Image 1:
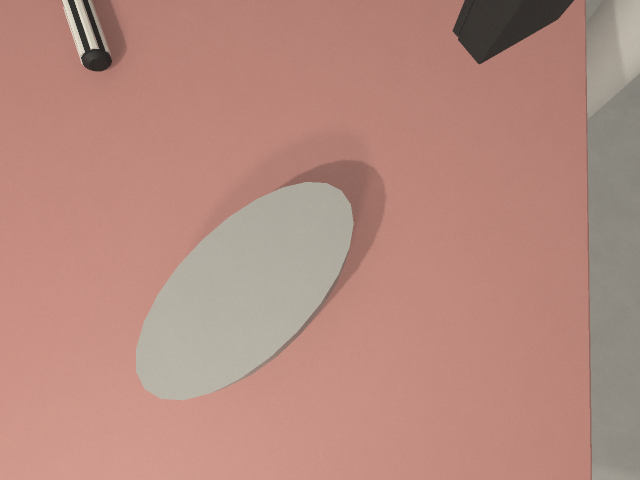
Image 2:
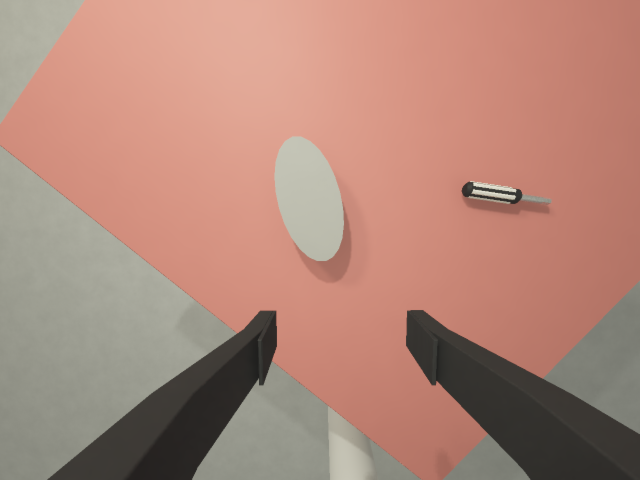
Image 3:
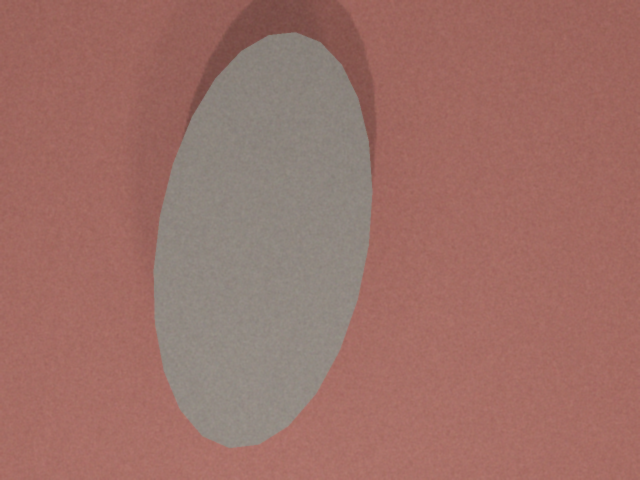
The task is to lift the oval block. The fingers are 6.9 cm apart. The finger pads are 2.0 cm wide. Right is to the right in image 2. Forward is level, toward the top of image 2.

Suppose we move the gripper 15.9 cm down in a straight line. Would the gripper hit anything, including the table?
No.
